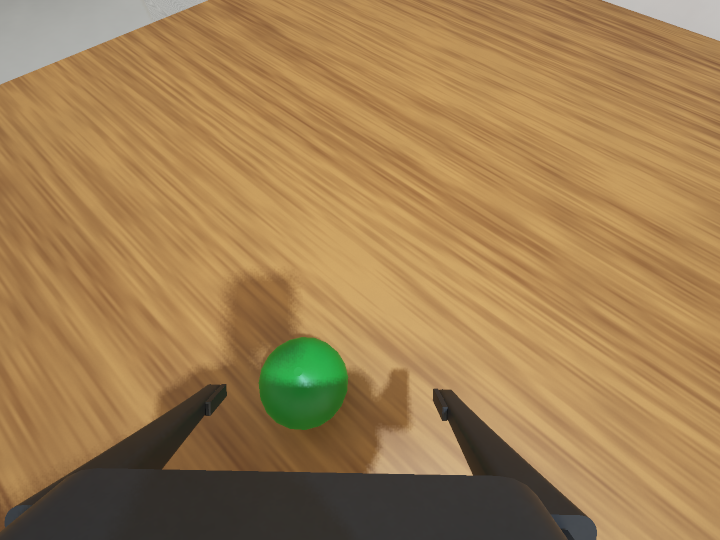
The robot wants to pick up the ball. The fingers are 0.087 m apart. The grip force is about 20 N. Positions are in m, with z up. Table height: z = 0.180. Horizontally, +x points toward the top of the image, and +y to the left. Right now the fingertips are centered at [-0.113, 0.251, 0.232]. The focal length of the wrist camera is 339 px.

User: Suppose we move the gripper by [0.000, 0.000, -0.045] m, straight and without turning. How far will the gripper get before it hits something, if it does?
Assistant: All the way

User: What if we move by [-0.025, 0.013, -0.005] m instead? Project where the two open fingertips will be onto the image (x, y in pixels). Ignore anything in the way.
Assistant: [186, 459] and [405, 463]

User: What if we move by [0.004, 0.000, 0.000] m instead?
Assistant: [228, 380] and [431, 385]

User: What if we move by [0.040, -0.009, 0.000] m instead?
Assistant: [261, 303] and [441, 307]

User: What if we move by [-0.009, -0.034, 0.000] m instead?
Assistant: [305, 413] and [516, 417]
